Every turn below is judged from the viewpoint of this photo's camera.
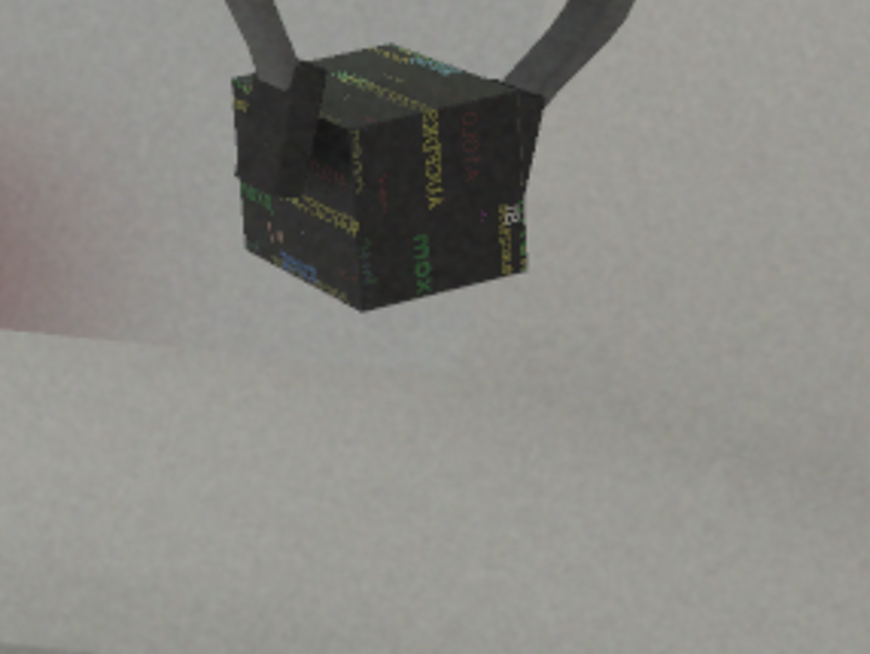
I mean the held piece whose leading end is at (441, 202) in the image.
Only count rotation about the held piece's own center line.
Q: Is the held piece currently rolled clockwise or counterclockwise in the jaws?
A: counterclockwise
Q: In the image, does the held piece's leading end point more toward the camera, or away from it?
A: toward
